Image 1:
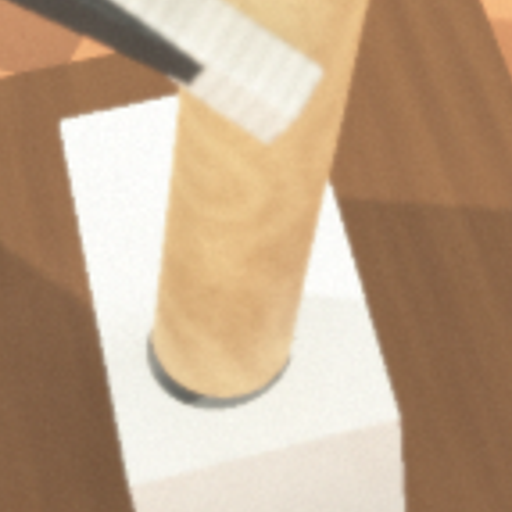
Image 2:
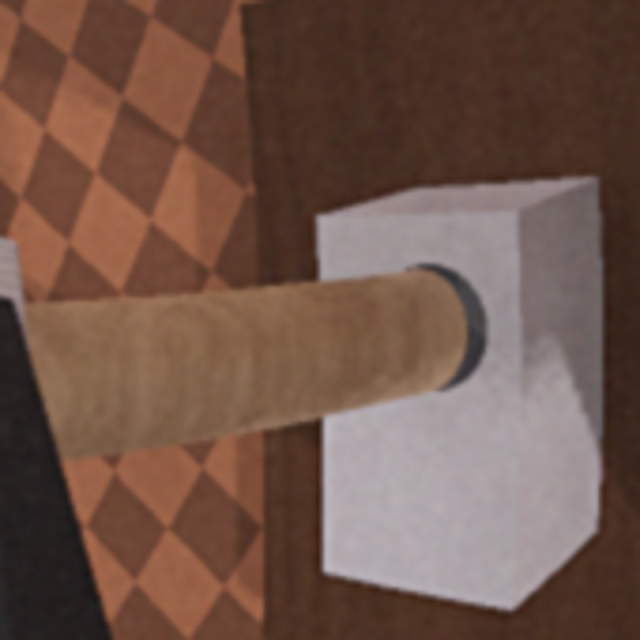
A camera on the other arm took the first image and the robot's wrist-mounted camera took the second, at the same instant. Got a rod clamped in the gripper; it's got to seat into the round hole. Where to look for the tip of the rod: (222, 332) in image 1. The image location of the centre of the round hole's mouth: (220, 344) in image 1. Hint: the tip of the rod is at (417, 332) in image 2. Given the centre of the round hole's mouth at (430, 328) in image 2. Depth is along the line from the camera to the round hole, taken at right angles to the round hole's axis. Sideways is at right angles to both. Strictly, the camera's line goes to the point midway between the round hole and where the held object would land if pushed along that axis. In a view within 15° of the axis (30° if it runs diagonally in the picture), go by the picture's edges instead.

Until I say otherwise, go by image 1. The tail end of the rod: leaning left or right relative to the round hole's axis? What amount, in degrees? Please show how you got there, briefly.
Tip at (222, 332)
50 mm back along its center line: (260, 107)
If it were straight, that would be at (181, 78)
The difference has a component of 72.6 px right
At about 9.33 px/mm, that's 72.6 / 9.33 = 7.8 mm
Its tail end leans asin(7.8 / 50) = 9° that way, so its tip points left
Answer: right, 9°

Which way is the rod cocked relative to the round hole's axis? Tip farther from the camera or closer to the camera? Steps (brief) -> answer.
Tip at (222, 332)
50 mm back along its center line: (260, 107)
If it were straight, that would be at (181, 78)
The difference has a component of 36.5 px closer to the camera
At about 7.14 px/mm, that's 36.5 / 7.14 = 5.1 mm
Its tail end leans asin(5.1 / 50) = 6° that way, so its tip points farther from the camera
Answer: farther

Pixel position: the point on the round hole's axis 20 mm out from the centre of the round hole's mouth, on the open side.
(205, 253)

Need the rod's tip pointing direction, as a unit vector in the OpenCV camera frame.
[-0.16, 0.63, 0.76]

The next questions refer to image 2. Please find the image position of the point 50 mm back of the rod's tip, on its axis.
(127, 375)

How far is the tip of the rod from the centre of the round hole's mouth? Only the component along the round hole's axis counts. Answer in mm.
2.7 mm

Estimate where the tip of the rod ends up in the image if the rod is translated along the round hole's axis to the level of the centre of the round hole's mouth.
(427, 327)

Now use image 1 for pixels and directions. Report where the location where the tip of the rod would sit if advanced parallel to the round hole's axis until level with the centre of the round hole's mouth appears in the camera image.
(224, 344)
